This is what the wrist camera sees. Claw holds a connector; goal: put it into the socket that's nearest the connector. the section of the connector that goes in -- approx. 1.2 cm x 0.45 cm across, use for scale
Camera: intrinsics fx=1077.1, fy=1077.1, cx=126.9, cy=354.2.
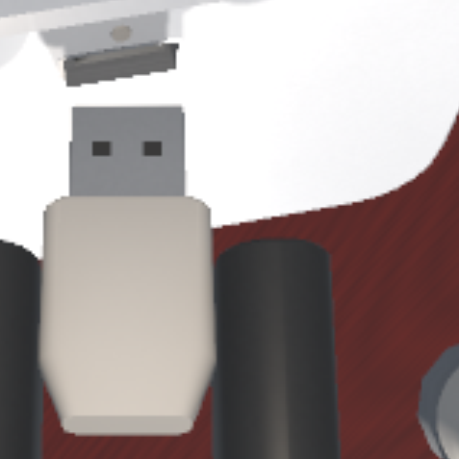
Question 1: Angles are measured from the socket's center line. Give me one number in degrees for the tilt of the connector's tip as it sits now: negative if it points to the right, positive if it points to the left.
-11°
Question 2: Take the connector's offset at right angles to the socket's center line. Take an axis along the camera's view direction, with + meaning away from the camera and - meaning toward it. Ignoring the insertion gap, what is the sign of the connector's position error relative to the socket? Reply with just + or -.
+
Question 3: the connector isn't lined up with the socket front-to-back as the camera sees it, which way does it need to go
forward, toward the camera
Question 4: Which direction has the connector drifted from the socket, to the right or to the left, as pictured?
It has drifted to the left.
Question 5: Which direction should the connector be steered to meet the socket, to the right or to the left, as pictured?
It should be steered to the right.
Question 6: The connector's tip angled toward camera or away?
away
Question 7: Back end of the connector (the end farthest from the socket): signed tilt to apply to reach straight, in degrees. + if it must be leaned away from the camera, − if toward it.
2°
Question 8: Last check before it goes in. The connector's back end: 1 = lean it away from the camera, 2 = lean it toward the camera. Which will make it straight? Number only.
1
